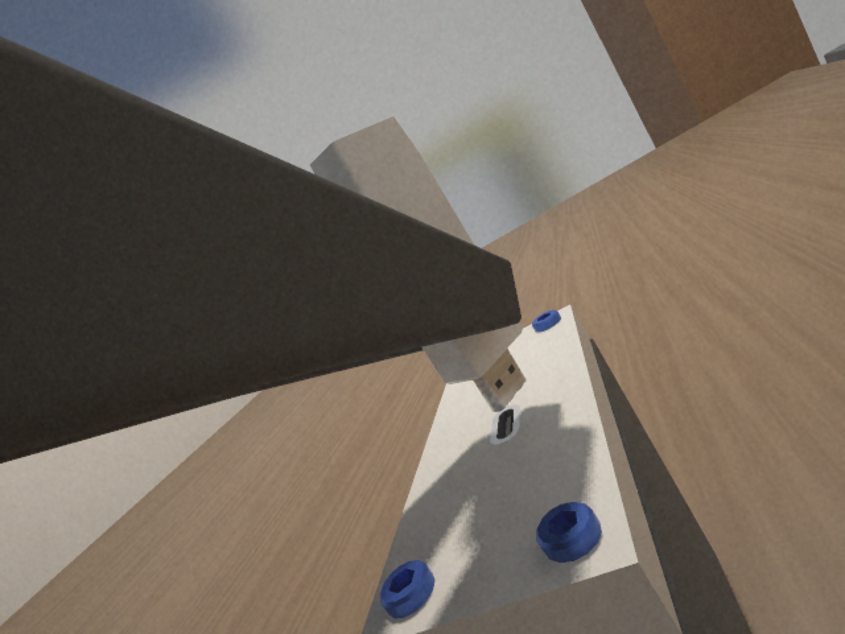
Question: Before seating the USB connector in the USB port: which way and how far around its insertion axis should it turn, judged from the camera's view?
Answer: counterclockwise 31.6°

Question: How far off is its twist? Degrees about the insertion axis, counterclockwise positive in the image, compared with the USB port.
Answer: -31.6

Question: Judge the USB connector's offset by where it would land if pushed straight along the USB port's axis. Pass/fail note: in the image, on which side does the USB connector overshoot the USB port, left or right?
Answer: Right

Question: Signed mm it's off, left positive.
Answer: -2.8 mm

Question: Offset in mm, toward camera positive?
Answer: 1.4 mm

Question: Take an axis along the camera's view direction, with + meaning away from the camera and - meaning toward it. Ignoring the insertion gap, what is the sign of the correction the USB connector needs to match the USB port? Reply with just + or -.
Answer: +
